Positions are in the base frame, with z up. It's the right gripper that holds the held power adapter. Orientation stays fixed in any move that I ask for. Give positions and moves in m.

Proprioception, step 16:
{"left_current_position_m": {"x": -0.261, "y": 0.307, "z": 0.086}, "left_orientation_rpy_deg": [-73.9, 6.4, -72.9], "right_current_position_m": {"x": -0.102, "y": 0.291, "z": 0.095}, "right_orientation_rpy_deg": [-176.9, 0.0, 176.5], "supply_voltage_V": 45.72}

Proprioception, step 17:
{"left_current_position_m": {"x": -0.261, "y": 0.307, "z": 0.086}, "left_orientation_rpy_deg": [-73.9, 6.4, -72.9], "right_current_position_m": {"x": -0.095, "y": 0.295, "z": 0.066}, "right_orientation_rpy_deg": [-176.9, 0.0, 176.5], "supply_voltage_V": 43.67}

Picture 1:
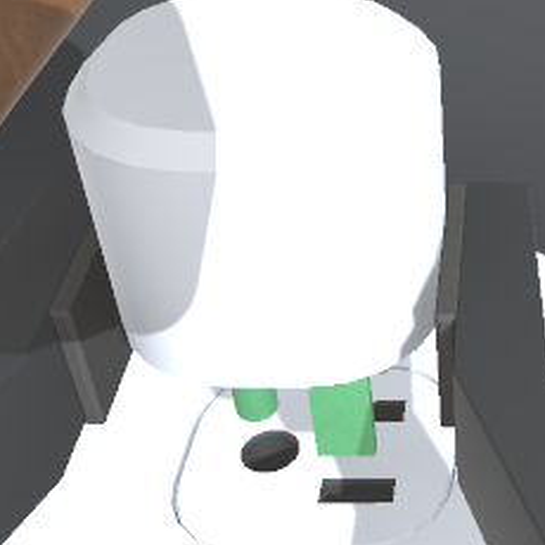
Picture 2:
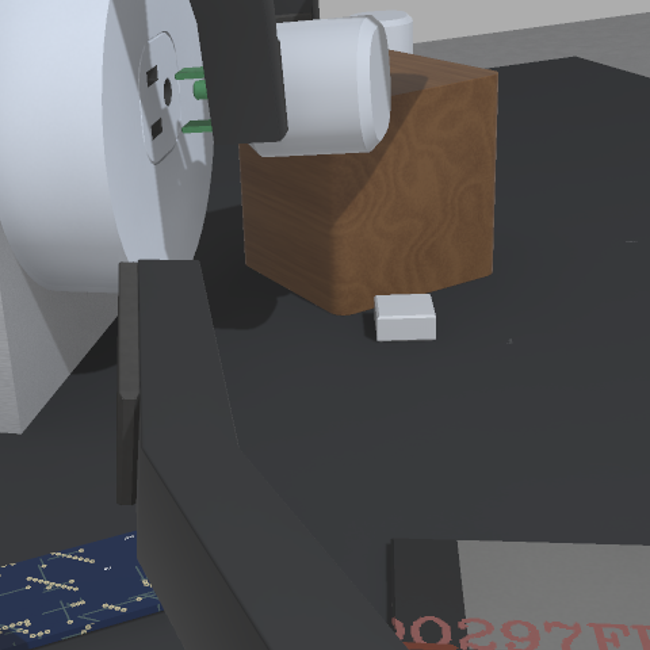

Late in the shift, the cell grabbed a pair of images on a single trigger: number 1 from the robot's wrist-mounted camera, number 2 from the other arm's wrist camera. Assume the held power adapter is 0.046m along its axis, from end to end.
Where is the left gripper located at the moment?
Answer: {"x": -0.261, "y": 0.307, "z": 0.086}
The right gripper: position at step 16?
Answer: {"x": -0.102, "y": 0.291, "z": 0.095}
